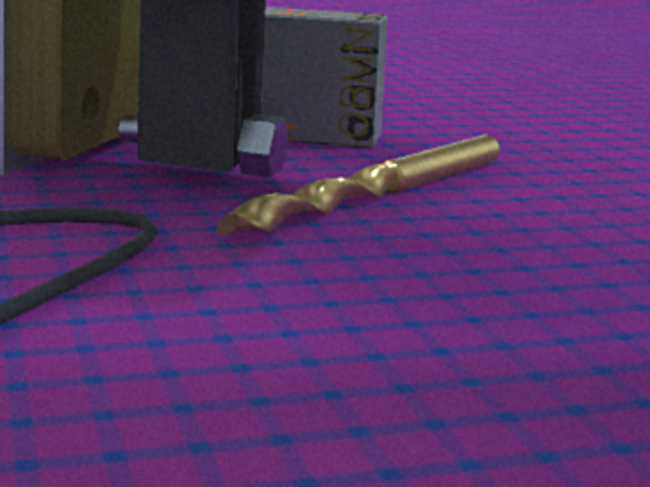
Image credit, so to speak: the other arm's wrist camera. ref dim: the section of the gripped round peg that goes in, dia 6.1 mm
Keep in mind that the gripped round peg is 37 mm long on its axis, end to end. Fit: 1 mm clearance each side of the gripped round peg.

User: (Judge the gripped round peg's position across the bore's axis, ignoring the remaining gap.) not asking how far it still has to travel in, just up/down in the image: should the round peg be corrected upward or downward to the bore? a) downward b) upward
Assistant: b
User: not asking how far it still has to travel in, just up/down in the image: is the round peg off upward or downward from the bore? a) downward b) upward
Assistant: a
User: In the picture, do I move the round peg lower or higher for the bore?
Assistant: Move it higher in the picture.
